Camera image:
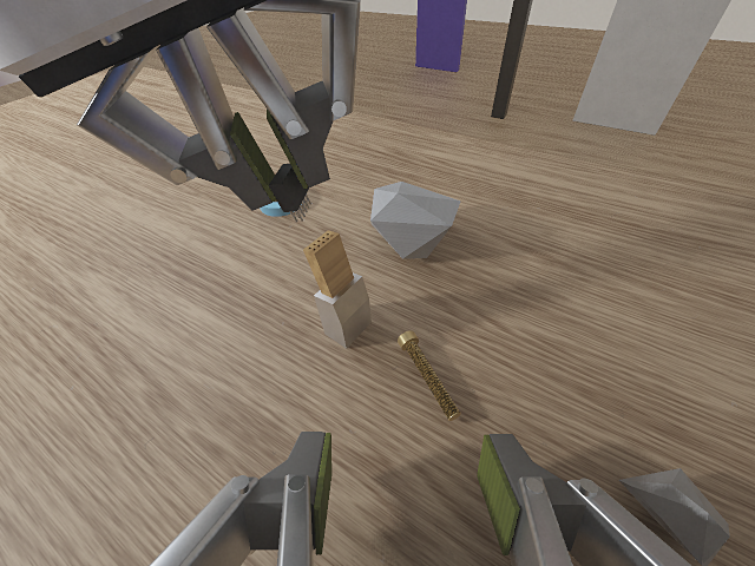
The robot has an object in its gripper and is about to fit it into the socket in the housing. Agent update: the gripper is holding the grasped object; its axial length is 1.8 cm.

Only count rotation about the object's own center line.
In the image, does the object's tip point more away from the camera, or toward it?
away
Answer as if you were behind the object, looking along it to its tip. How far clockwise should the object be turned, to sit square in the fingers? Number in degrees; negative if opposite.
-25
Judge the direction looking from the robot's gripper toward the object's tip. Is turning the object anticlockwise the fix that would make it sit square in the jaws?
yes
